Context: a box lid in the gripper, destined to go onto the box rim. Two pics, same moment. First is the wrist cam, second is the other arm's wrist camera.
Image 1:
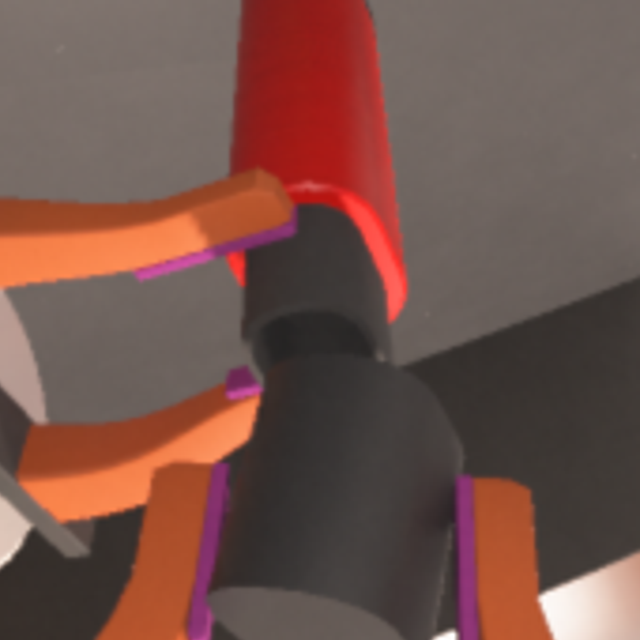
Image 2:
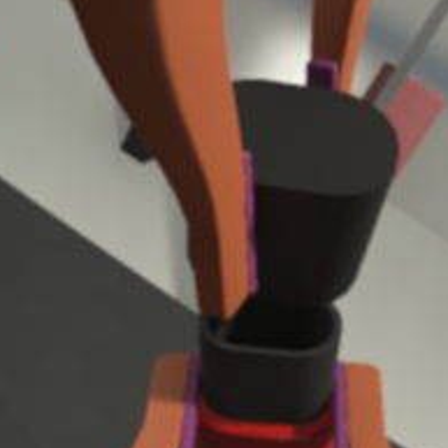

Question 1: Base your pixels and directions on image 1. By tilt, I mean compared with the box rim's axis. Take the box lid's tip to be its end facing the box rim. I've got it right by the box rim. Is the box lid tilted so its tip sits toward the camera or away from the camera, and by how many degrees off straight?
Tip toward the camera, 10.1°
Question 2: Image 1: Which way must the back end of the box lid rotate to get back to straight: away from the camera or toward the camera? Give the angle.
Toward the camera, 10.1°
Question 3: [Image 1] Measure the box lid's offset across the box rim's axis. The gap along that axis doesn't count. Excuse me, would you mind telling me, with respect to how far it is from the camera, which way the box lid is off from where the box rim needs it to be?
Too near the camera
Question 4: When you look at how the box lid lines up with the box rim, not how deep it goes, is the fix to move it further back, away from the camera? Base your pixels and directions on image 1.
Yes
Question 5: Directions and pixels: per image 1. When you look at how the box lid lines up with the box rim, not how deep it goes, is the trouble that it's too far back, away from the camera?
No
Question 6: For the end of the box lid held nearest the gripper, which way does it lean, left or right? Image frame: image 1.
left
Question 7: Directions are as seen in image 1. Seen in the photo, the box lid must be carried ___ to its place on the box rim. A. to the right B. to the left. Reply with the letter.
B
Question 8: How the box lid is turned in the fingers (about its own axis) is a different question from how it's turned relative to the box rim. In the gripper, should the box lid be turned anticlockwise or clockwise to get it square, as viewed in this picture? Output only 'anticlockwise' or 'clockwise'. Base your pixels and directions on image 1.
clockwise
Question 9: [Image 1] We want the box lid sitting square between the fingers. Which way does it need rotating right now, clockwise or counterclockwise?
It needs rotating clockwise, by 22.1°.
